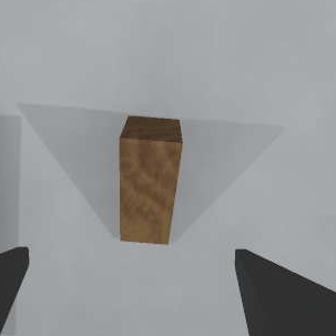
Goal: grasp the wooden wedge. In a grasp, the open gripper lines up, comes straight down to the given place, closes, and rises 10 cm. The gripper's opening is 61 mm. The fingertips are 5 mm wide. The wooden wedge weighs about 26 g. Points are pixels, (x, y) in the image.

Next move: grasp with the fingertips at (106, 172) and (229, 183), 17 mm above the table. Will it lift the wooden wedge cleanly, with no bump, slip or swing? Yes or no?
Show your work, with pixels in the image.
Way in: clear.
The fingers overlap it by 12 mm from their tips.
Width at the pads: 26 mm
Once gripped, the pads press on it head-on.
Weight: about 26 g
Center of mass: (149, 172), 1 mm horizontally from the middle of where it's gripped
The pads can hold that.
Answer: Yes
